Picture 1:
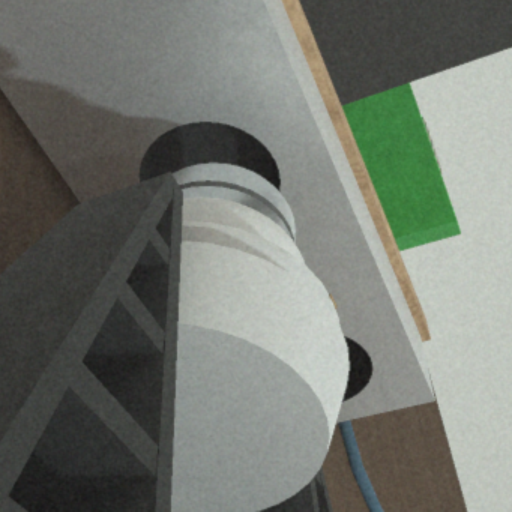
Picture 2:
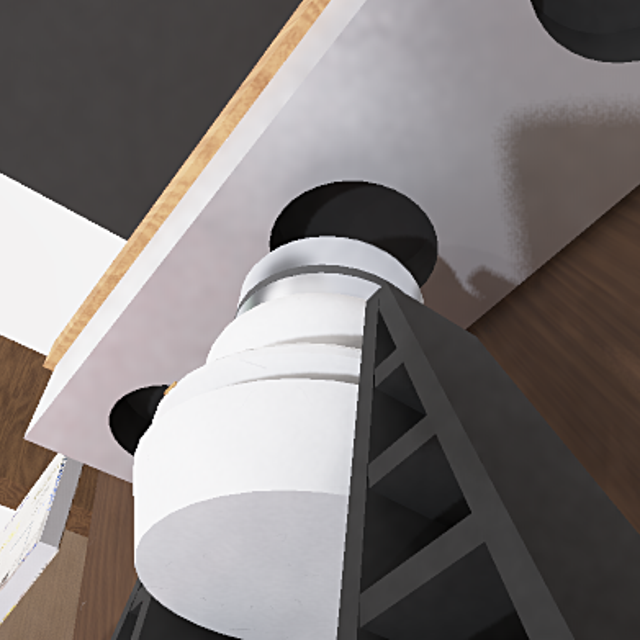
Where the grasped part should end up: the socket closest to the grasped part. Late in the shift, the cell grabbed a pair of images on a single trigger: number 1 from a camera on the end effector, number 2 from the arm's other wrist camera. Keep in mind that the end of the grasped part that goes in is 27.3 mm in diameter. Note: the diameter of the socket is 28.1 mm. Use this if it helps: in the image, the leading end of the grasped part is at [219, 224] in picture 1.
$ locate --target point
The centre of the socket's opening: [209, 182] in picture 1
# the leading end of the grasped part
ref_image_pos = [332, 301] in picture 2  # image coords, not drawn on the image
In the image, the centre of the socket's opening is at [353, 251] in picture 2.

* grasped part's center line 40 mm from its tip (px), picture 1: [182, 414]
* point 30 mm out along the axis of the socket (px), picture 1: [193, 291]
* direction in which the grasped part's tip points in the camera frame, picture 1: [0.08, -0.51, 0.86]
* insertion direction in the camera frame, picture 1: [0.04, -0.55, 0.84]
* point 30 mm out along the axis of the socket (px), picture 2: [346, 388]
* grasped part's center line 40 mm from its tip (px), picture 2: [307, 558]
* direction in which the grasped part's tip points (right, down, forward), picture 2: [0.04, -0.66, 0.75]
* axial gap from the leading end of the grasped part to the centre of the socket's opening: 15 mm
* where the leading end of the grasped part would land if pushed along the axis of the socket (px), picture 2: [337, 241]
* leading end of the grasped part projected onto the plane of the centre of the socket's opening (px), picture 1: [224, 177]

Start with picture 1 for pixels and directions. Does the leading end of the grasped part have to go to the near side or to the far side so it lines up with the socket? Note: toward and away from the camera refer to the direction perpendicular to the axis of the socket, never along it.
far side

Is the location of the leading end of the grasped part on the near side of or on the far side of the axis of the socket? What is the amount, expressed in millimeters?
near side, 2 mm

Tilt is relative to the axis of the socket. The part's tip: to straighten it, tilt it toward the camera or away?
Toward, by 2.2°.

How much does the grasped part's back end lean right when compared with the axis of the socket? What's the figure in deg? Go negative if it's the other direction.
-2.6

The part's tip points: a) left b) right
b

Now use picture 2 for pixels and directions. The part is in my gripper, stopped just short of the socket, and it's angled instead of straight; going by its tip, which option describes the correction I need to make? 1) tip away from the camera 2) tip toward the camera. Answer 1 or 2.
1

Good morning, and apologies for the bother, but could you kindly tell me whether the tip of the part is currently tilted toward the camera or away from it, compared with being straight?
Toward

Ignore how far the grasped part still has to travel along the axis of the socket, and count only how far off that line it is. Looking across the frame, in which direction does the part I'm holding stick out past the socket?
To the left.

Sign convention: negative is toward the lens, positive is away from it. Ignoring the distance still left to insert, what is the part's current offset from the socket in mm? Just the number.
-2
